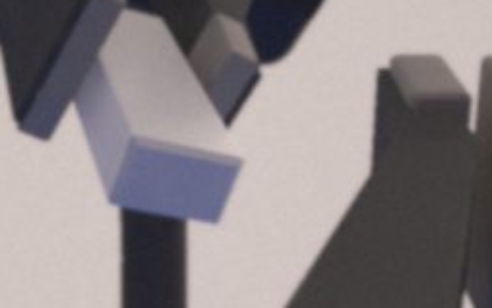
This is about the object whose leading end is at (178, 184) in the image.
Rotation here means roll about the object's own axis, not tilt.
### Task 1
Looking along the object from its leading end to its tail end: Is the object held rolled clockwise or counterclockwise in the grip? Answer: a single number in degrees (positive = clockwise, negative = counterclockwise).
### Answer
-10
